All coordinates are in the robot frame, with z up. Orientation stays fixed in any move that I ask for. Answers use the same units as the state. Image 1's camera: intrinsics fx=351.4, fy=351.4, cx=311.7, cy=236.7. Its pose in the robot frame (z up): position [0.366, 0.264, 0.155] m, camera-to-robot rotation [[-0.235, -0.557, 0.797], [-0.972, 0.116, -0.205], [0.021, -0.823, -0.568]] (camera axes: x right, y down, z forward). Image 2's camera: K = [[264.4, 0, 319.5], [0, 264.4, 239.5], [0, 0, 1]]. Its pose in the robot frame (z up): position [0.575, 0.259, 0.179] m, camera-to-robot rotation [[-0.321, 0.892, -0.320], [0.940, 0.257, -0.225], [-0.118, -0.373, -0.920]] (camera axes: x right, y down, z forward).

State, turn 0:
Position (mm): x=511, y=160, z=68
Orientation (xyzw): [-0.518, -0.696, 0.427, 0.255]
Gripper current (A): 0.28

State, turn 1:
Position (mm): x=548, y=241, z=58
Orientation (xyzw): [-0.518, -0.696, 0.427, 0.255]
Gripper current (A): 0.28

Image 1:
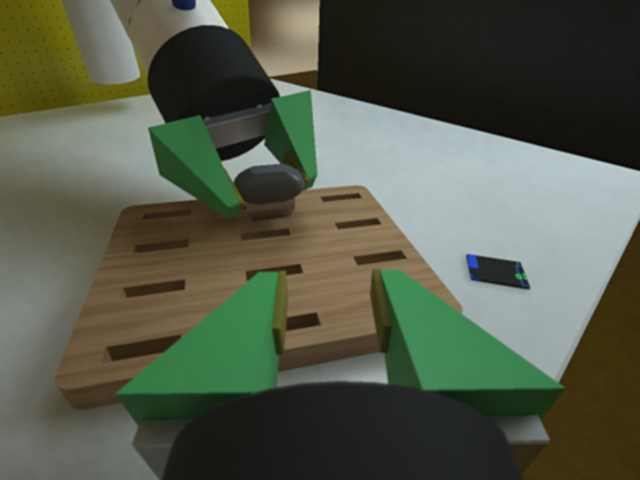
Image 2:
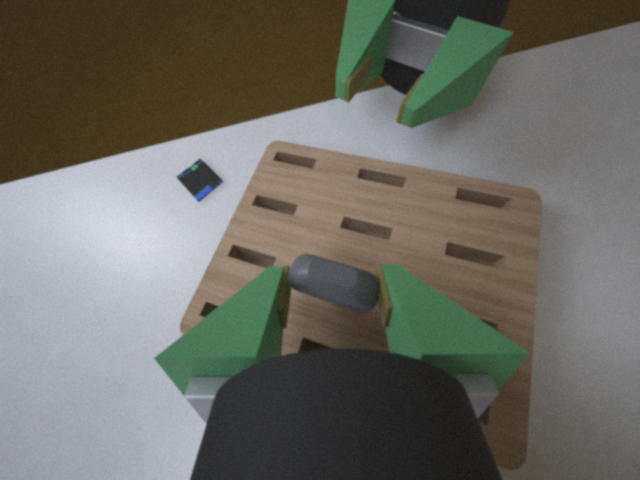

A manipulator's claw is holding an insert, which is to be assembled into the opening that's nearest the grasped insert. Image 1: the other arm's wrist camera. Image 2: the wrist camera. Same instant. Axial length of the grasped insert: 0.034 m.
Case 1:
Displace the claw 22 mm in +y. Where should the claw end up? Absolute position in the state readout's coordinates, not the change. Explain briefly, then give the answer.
Now at x=548, y=241, z=58
Move by x=0, y=22, z=0
x: 548 + 0 = 548
y: 241 + 22 = 263
z: 58 + 0 = 58
Answer: x=548, y=263, z=58

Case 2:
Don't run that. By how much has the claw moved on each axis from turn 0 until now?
x=37, y=81, z=-10
